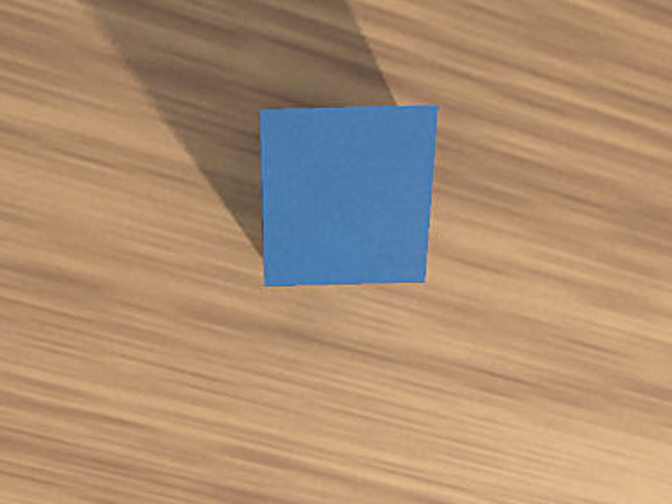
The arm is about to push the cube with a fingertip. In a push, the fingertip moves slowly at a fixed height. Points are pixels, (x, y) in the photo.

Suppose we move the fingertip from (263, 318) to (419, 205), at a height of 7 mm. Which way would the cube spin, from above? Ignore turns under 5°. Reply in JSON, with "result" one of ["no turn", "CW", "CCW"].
{"result": "CCW"}
